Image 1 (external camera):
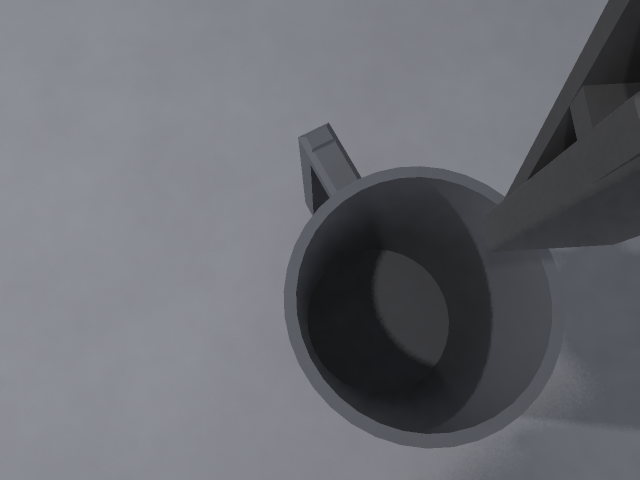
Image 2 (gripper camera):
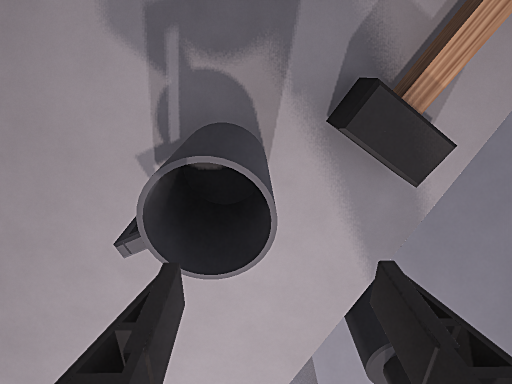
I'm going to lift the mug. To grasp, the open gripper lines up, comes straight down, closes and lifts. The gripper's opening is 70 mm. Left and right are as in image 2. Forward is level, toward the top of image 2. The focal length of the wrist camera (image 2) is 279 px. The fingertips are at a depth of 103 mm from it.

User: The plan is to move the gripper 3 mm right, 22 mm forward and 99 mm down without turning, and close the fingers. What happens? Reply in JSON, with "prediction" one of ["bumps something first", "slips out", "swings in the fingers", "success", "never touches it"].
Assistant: {"prediction": "bumps something first"}
